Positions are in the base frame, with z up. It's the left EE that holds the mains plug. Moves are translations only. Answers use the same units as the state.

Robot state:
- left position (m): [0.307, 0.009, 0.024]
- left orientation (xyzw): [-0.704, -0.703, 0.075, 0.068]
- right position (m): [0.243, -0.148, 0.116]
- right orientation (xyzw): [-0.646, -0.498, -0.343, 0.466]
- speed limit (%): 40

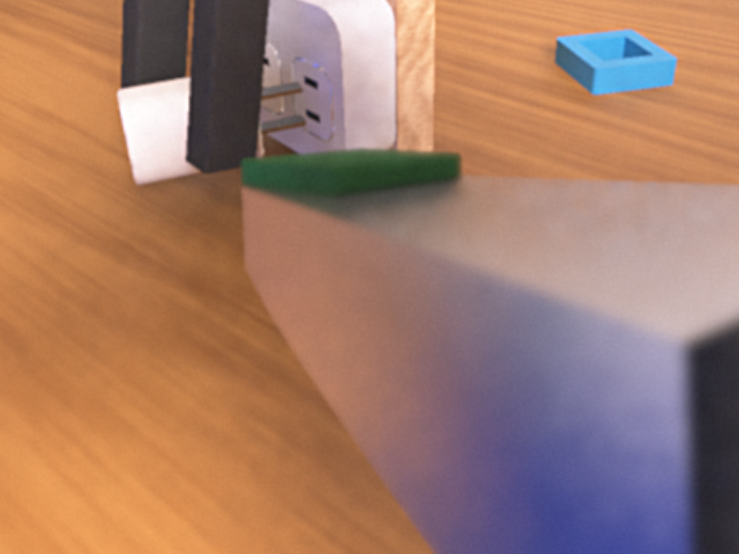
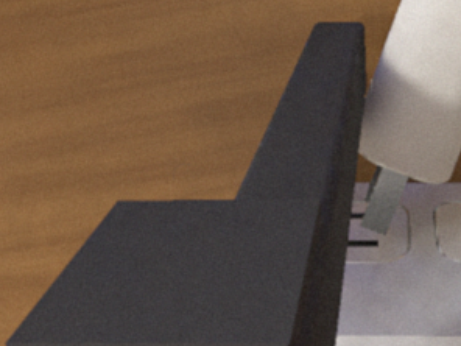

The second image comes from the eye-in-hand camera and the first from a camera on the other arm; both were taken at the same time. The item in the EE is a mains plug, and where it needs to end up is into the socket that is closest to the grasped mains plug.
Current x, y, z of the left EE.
[0.307, 0.009, 0.024]
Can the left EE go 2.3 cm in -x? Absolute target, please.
[0.284, 0.009, 0.024]
